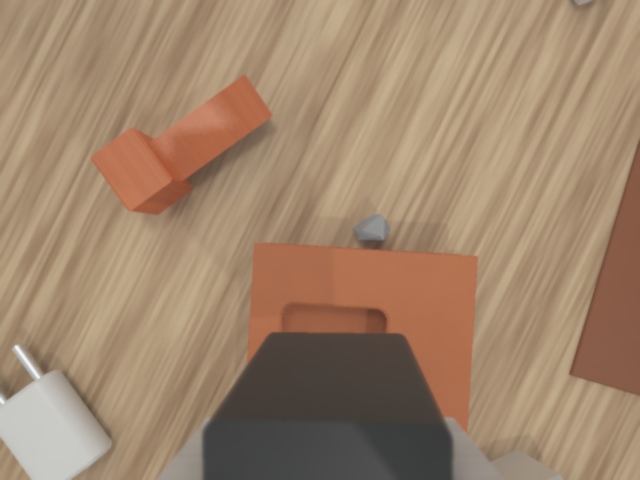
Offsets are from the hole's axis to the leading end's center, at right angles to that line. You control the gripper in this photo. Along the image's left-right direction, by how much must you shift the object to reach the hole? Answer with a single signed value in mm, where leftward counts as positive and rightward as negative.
+0.7 mm
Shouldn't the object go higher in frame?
No
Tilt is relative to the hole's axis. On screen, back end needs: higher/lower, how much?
Higher, 3°
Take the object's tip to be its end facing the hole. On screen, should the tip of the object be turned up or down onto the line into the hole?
down
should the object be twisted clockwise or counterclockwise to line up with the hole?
clockwise
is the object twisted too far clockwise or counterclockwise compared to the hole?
counterclockwise
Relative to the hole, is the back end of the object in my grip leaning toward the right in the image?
No
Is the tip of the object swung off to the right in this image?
Yes.
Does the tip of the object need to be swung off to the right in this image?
No.
